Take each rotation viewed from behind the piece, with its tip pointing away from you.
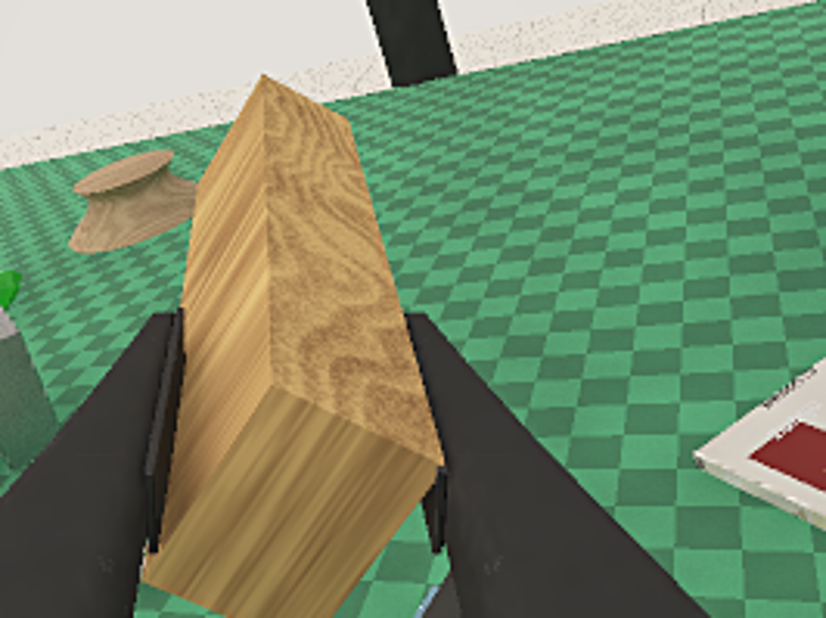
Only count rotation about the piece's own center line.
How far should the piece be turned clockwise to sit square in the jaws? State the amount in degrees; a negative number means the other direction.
-29
